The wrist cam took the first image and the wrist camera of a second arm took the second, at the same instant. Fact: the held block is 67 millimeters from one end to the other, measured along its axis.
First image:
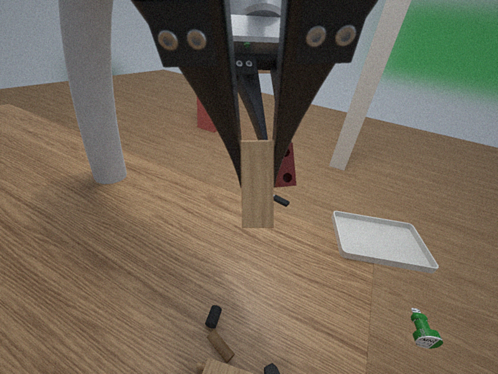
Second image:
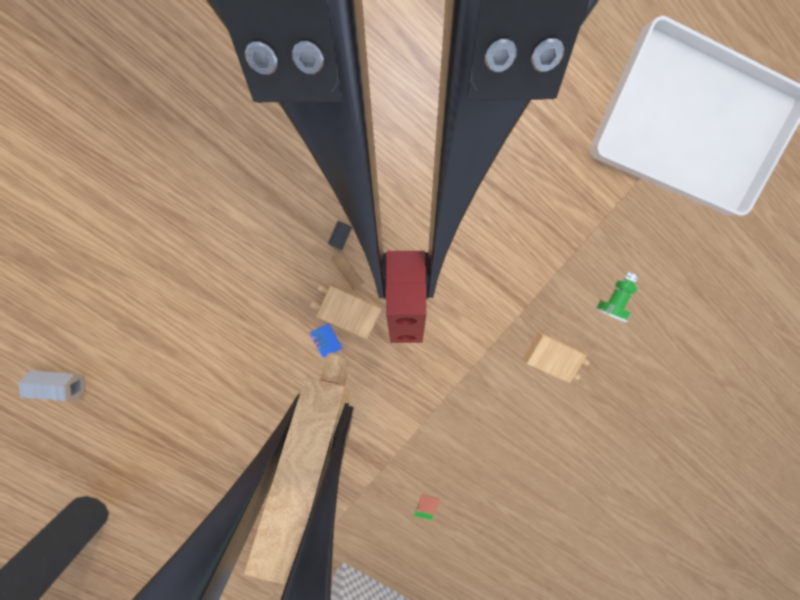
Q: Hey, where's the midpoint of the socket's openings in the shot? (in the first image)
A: [286, 164]

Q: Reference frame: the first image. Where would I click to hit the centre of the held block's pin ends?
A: [257, 179]

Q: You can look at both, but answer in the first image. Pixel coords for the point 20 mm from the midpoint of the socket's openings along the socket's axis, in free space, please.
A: [296, 161]

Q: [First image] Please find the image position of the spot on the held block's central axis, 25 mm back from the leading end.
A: [257, 181]

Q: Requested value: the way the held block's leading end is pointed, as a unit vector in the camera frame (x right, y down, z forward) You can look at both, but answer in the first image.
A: [0.02, -0.08, 1.00]

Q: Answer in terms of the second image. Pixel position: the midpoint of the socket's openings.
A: [406, 330]

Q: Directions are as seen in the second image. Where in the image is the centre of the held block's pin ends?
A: [339, 359]

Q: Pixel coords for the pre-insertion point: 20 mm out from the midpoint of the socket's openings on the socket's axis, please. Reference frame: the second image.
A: [406, 385]

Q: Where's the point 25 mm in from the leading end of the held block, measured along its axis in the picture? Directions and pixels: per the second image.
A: [320, 426]

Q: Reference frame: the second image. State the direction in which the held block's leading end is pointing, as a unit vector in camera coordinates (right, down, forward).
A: [0.23, -0.93, 0.30]

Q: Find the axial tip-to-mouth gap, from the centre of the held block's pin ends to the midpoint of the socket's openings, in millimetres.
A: 8

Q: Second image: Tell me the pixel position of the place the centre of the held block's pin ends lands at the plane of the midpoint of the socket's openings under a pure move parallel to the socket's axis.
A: [341, 338]

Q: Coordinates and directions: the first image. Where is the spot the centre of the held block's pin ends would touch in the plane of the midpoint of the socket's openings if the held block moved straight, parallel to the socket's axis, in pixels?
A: [254, 180]

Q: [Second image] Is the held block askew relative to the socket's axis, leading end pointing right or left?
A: Right

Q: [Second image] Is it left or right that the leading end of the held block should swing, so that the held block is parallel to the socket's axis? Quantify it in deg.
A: 13 degrees left

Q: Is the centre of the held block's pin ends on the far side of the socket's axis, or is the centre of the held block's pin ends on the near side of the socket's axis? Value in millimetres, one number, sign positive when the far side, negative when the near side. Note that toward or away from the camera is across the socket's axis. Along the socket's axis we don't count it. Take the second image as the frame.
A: 12

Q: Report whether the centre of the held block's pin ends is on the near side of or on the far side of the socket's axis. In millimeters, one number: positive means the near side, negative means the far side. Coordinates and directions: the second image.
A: -12

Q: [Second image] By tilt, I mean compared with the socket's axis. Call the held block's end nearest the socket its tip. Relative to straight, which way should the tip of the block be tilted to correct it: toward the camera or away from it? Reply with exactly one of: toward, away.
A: away

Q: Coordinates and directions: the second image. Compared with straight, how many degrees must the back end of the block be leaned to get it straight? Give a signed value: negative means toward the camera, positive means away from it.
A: -5°

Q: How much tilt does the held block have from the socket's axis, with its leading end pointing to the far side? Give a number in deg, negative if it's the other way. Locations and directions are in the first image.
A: 14

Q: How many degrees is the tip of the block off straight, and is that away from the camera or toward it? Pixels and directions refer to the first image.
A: 14°, away from the camera
